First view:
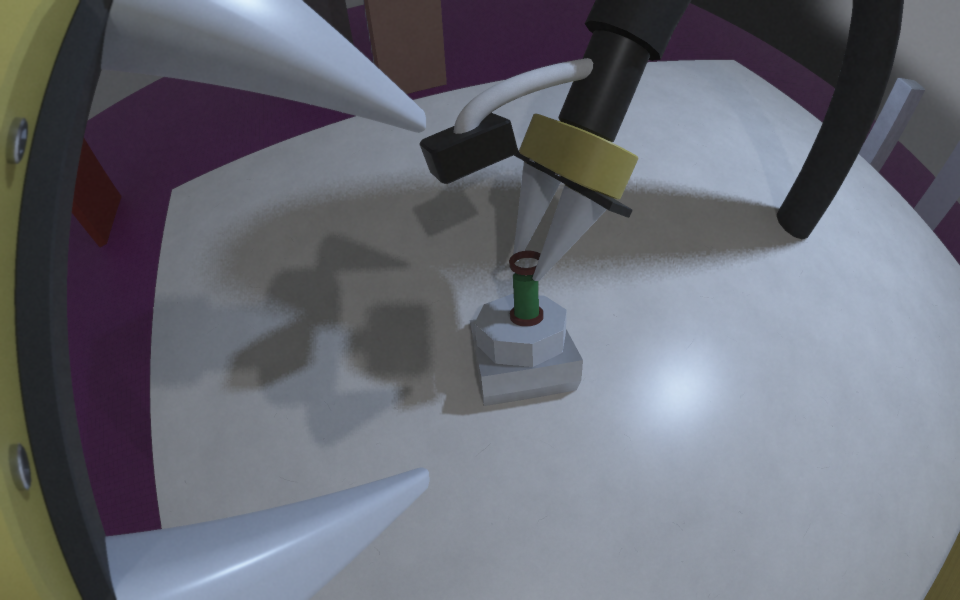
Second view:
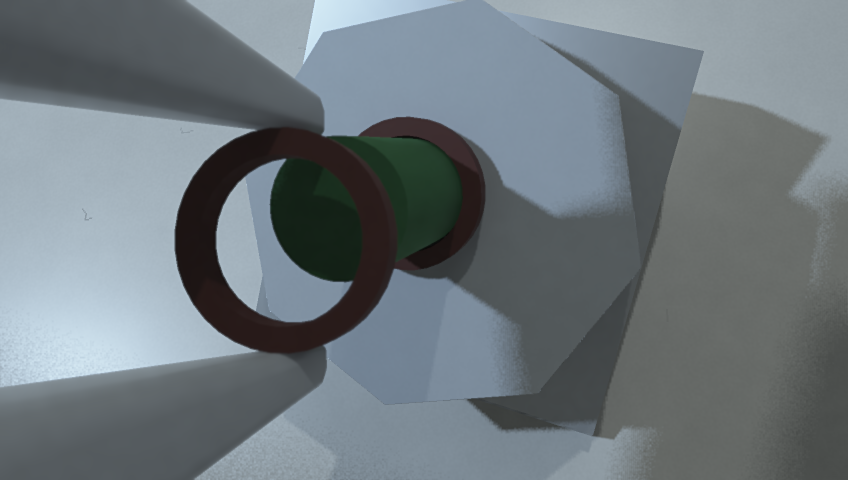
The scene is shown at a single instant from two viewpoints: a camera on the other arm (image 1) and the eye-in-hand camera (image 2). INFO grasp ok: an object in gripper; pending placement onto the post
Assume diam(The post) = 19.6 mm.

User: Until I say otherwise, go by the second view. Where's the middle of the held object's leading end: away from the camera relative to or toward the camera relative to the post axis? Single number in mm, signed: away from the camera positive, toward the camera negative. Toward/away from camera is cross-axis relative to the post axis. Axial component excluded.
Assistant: +4.2

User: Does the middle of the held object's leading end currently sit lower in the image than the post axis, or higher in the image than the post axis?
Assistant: lower

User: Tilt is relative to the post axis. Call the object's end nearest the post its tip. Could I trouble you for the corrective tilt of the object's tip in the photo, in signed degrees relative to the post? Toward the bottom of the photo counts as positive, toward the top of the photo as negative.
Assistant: -6°

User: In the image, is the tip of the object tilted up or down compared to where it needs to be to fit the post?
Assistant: down

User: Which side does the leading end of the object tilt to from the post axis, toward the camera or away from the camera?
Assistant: away
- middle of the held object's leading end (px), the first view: [527, 265]
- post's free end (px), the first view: [525, 275]
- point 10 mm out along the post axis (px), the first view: [525, 263]
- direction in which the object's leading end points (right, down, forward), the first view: [0.11, 0.78, 0.62]
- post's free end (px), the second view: [337, 209]
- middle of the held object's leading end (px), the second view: [292, 240]
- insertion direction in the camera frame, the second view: [0.25, -0.12, 0.96]
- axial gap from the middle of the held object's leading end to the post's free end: 6.7 mm
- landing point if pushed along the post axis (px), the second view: [313, 234]
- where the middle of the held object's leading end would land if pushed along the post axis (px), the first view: [527, 272]

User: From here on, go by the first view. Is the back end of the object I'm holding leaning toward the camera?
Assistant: Yes.
